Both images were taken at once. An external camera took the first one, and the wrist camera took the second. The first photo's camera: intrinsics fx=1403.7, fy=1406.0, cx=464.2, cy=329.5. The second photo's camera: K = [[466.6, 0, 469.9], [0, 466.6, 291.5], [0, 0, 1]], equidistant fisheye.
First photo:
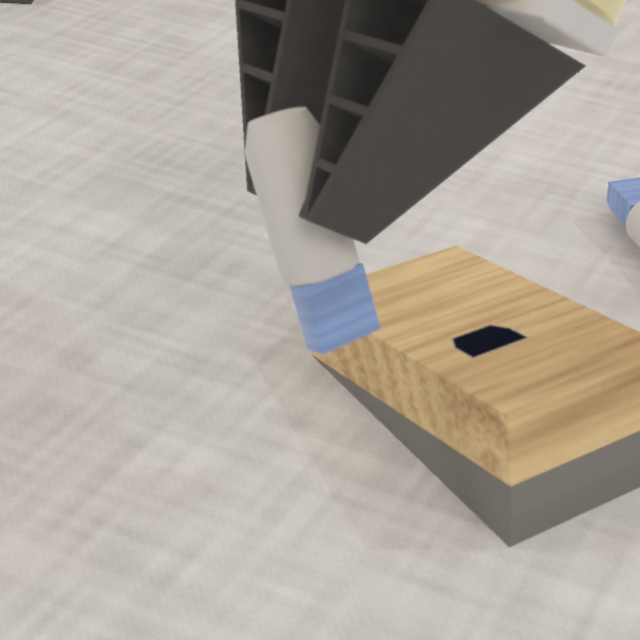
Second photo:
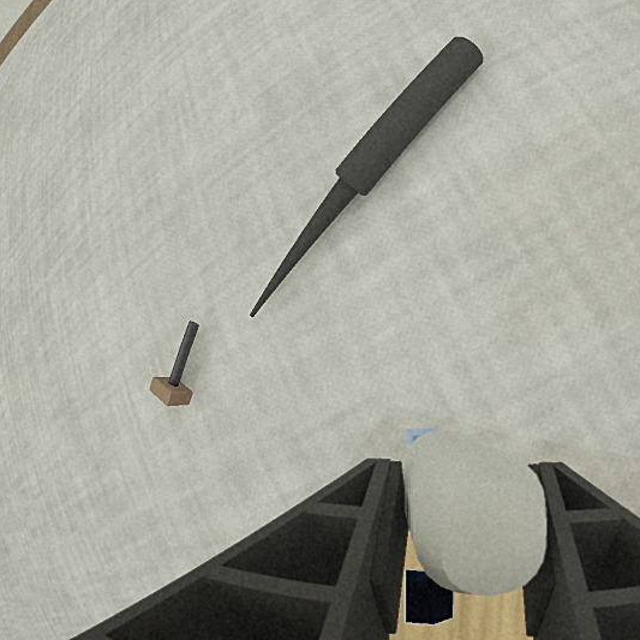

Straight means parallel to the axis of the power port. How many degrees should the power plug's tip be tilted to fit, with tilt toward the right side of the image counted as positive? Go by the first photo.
-10°

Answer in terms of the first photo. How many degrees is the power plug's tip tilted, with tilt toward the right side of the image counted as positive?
10°

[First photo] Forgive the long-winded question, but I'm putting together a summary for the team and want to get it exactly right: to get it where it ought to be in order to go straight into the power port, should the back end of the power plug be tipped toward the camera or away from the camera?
Toward

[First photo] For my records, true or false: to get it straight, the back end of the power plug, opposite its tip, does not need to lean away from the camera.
True

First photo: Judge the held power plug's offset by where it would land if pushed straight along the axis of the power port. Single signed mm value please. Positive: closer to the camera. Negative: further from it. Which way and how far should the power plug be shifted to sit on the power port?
-20

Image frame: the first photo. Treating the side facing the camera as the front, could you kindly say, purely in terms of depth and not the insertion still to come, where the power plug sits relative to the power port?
In front of it

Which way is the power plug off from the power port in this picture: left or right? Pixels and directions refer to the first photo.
left
